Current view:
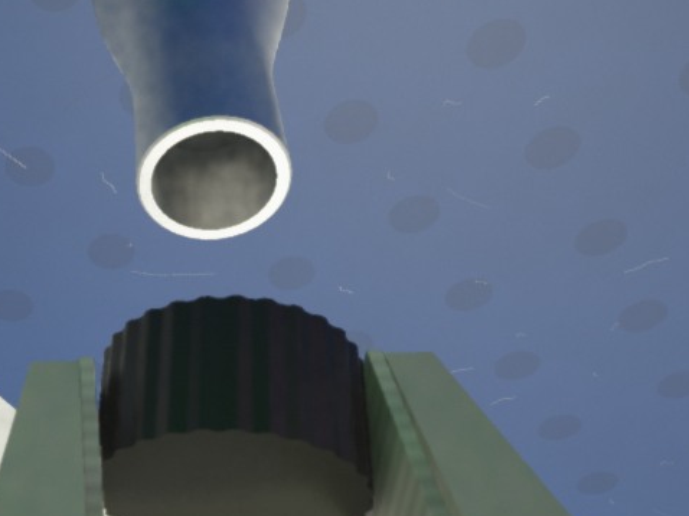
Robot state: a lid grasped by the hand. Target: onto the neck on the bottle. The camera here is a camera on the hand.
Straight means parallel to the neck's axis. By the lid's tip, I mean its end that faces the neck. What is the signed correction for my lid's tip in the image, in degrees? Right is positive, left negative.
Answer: -6°

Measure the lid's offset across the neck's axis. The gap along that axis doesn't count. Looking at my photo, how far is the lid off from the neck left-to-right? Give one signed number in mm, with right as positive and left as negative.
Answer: -0.7 mm

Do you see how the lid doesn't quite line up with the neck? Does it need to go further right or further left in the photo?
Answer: It needs to go further right.

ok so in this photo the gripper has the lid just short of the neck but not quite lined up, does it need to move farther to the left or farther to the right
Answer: farther to the right

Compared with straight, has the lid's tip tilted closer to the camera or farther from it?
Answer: Closer to the camera.

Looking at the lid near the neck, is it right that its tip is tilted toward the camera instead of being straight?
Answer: Yes

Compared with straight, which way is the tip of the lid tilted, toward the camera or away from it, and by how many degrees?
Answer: Toward the camera, 9°

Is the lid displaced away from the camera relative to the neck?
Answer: No
